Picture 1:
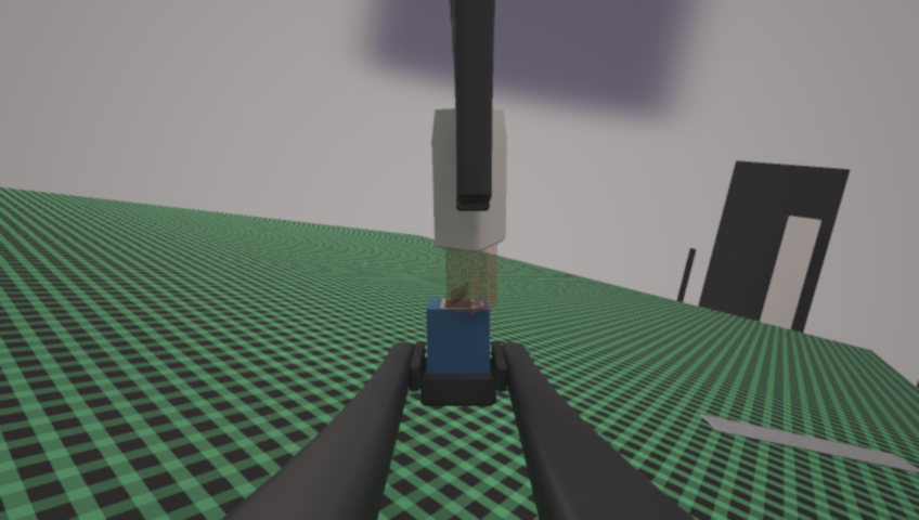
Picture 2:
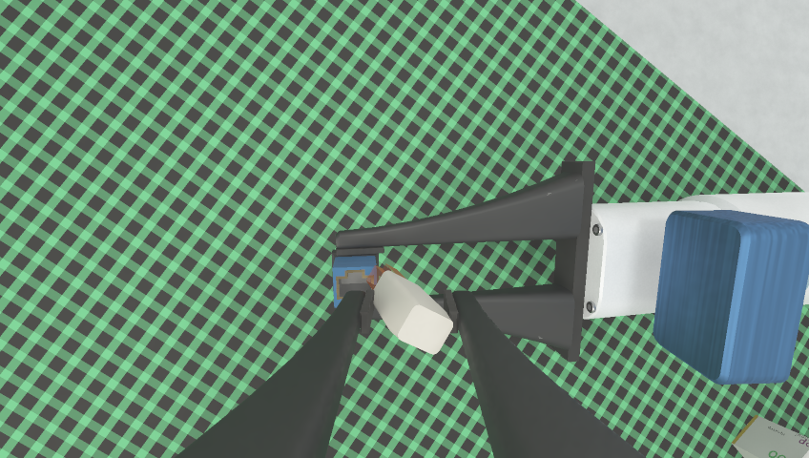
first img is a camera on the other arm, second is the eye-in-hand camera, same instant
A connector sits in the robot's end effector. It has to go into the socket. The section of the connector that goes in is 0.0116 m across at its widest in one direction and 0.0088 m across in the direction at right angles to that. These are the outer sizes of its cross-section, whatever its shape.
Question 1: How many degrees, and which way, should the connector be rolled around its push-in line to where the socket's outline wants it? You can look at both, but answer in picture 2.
32° counterclockwise.
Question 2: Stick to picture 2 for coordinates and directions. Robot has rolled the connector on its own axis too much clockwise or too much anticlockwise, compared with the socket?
clockwise
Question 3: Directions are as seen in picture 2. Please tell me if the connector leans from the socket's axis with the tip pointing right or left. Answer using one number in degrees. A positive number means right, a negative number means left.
-11
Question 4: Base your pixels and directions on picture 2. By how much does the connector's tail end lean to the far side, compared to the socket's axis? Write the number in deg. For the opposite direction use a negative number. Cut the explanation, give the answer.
1
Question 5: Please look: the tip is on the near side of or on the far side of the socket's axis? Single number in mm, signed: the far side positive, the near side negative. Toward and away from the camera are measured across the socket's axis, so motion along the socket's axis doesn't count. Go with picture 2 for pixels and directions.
-2.7
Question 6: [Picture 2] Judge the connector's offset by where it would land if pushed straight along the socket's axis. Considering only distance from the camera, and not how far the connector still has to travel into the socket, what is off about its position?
It is too close to the camera
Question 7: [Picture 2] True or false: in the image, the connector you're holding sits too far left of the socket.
False
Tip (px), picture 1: [471, 305]
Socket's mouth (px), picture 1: [458, 303]
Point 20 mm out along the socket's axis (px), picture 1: [458, 226]
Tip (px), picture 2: [383, 279]
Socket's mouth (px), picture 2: [355, 287]
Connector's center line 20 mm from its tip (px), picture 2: [399, 298]
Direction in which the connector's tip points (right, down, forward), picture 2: [-0.30, -0.19, 0.93]
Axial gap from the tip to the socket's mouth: 1.4 mm
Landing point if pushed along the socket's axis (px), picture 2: [383, 277]
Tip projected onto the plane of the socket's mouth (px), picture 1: [471, 311]
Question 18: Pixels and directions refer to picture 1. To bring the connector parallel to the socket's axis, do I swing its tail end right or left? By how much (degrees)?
1° right
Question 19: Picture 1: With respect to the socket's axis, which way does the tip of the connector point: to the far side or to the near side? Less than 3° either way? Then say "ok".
Far side
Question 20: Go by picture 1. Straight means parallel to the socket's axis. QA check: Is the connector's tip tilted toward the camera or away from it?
The tip is tilted 11° away from the camera.
